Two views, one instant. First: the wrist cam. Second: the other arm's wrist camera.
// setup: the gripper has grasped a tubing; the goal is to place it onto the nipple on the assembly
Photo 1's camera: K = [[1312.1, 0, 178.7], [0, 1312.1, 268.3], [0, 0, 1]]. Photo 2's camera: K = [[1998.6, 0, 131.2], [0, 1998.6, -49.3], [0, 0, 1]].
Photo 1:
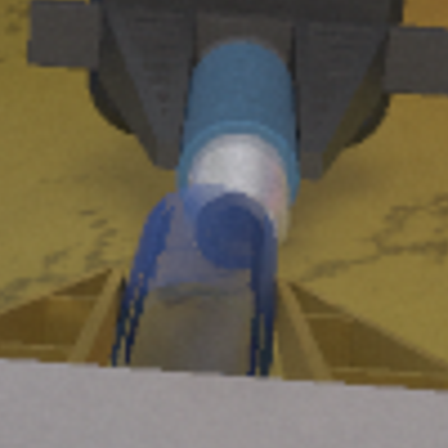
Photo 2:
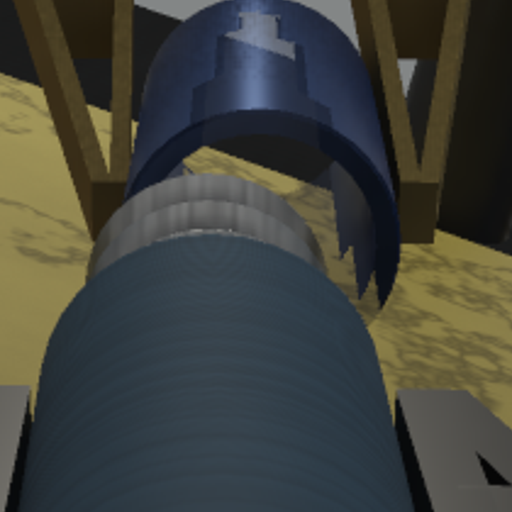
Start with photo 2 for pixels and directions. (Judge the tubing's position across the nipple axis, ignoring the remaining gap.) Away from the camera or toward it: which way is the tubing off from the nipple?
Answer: away
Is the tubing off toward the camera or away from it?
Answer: away
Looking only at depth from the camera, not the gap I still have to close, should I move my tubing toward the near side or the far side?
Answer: Toward the near side.
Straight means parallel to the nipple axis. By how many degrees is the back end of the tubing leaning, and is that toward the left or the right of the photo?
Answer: 2°, toward the right.
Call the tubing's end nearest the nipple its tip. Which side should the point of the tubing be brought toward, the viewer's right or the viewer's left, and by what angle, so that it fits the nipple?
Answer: The viewer's right, 2°
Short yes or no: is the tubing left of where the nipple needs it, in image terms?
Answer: No
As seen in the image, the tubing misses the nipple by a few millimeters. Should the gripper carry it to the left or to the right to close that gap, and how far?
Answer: To the left, 4.0 mm
